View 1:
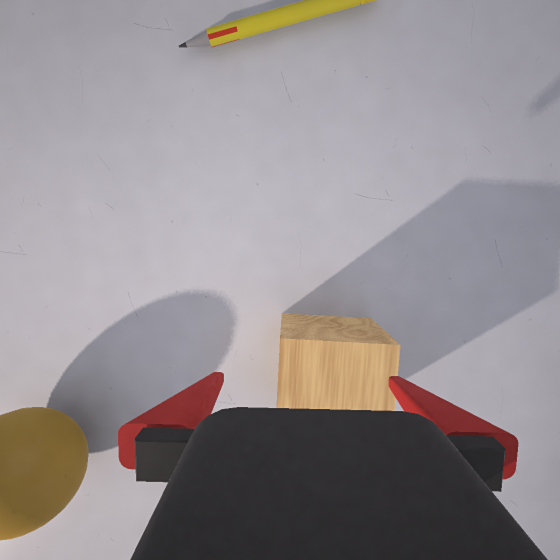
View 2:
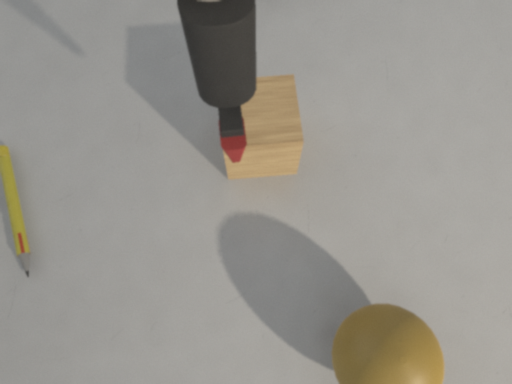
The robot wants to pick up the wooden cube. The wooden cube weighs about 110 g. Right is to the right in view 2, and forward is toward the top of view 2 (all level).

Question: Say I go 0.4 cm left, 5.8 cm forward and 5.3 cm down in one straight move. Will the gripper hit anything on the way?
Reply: Yes
